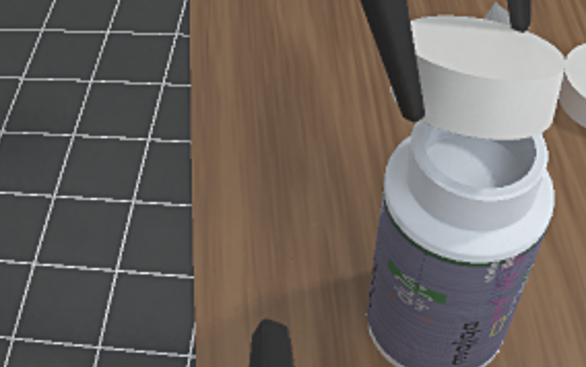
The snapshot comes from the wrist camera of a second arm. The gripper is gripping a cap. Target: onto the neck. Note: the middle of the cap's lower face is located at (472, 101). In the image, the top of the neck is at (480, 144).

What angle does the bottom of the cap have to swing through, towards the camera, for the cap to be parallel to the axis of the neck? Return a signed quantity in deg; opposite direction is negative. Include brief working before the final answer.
If it were straight, the cap would be seen about 46° from end-on
It's seen about 67° from end-on
Its top leans 67 - 46 = 21° further from the camera, so its bottom points nearer to the camera
So: -21
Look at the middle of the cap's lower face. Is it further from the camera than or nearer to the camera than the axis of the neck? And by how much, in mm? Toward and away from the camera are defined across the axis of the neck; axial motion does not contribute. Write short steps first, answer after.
Bottom at (472, 101), neck at (480, 144)
Gap along the axis ≈ 22.5 mm
Pushed straight on, it lands at (461, 153)
Its miss has a component of 13.2 px nearer to the camera
Scale that way ≈ 2.39 px/mm
Offset = 13.2 / 2.39 = 5.5 mm
So: Nearer, 5.5 mm
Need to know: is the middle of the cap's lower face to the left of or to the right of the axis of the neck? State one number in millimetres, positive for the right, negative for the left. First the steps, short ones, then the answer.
Bottom at (472, 101), neck at (480, 144)
Gap along the axis ≈ 22.5 mm
Pushed straight on, it lands at (461, 153)
Its miss has a component of 16.8 px to the left
Scale that way ≈ 3.24 px/mm
Offset = 16.8 / 3.24 = 5.2 mm
So: -5.2
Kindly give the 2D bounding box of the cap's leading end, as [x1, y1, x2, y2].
[391, 68, 552, 140]
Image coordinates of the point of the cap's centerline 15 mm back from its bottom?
(481, 53)
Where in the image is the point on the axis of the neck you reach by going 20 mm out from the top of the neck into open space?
(491, 98)
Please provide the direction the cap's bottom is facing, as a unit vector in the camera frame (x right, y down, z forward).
[-0.08, 0.83, 0.56]
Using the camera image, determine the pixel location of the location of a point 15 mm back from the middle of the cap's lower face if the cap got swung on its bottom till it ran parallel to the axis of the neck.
(480, 64)
